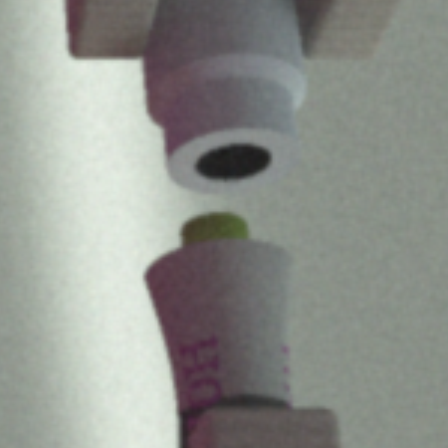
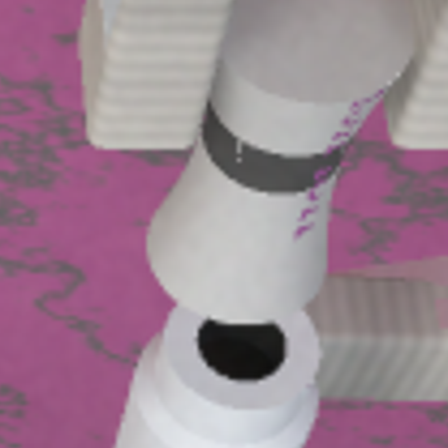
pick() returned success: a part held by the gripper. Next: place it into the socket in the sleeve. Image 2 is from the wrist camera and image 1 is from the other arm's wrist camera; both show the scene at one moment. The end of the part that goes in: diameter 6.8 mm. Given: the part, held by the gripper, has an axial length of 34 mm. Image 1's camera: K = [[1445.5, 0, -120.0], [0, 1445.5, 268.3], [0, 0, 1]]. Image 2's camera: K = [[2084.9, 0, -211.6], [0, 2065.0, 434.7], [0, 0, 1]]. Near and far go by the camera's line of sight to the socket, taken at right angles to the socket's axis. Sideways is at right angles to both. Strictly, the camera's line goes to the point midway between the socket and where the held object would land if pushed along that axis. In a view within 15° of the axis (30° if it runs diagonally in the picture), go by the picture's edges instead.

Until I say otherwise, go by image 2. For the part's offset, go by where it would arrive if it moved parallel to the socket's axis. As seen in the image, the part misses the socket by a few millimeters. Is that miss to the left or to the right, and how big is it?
To the left, 3 mm
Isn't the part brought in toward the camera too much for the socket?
No
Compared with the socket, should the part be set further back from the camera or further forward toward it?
Further forward
